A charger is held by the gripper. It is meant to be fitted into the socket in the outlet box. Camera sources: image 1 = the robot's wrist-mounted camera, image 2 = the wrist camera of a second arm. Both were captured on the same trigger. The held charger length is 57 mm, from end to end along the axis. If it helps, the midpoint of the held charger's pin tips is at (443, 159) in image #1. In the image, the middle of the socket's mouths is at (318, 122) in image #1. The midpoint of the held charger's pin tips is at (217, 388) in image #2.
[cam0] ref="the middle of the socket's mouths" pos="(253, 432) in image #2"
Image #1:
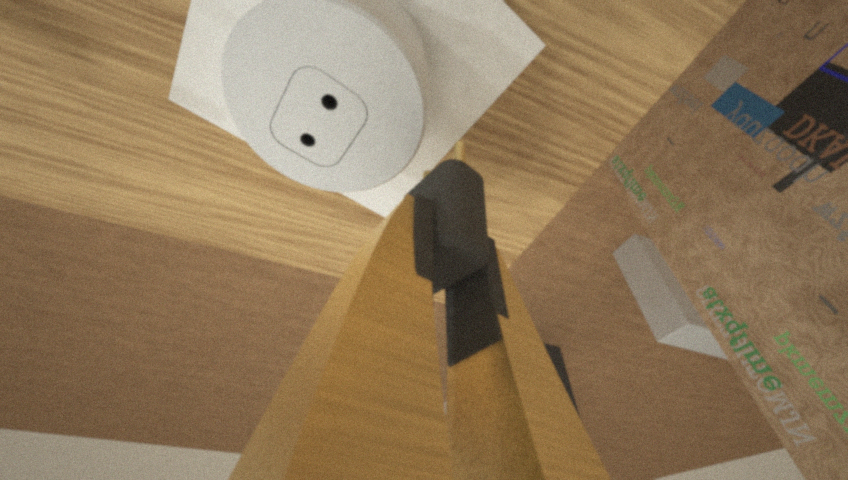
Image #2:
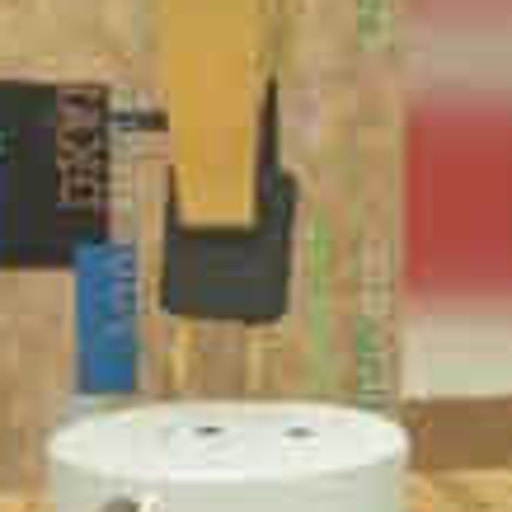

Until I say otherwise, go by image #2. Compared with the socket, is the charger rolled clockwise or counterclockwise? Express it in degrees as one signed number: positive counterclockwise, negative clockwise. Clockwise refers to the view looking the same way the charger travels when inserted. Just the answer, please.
-3
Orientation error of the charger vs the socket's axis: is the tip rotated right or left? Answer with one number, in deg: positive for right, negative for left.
-5
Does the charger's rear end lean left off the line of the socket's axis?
no
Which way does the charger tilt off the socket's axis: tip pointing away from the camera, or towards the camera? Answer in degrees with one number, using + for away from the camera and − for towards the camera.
1
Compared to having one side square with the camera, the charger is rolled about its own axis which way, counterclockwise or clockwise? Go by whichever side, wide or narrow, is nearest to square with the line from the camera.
clockwise
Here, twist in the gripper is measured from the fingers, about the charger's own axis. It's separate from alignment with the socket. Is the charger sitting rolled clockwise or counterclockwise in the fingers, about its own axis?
clockwise
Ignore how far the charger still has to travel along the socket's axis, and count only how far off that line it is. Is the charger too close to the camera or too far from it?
Too far
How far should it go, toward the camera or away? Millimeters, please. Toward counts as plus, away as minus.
+49.6 mm
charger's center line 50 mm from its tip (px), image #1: (438, 256)
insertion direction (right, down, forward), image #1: [0.01, -0.71, 0.71]
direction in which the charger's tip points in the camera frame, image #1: [0.06, -0.75, 0.65]
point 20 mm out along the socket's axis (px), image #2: (253, 337)
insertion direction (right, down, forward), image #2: [-0.01, 0.99, 0.10]
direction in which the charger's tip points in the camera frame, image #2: [-0.10, 0.99, 0.10]
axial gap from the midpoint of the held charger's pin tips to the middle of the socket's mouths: 1.1 mm
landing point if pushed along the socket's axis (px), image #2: (217, 392)
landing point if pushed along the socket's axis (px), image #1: (443, 158)
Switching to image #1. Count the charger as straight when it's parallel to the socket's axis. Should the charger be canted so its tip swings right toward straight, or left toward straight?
Left
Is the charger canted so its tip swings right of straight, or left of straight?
Right
